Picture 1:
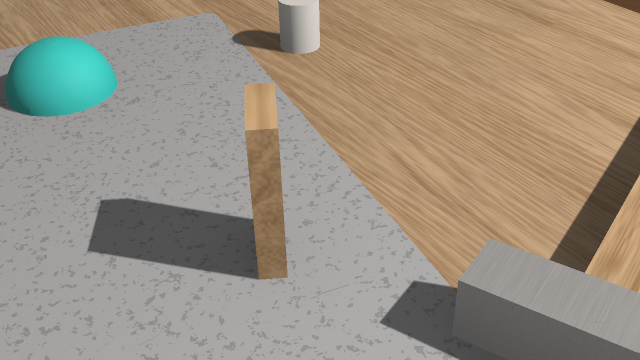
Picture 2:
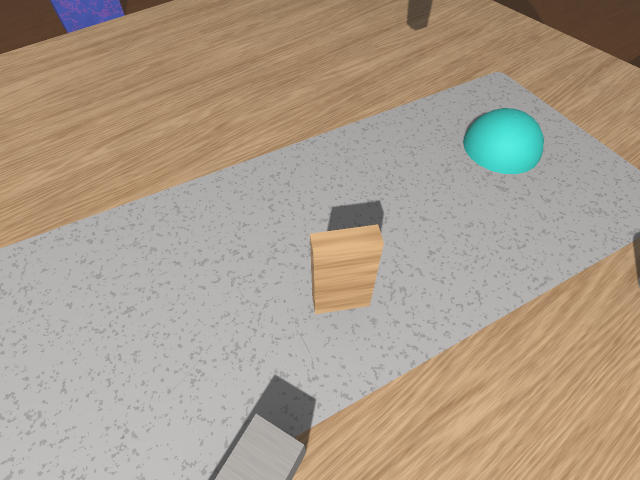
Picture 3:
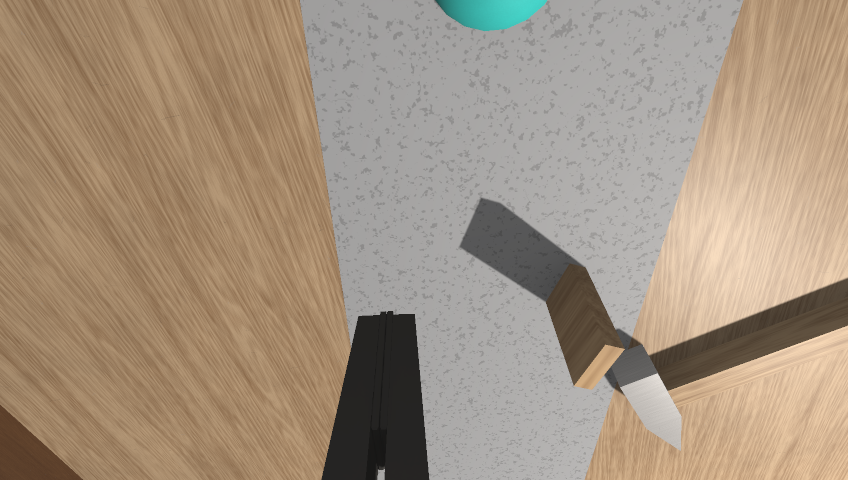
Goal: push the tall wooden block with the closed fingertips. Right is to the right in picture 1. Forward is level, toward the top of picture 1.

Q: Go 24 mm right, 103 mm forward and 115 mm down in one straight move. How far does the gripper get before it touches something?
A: All the way
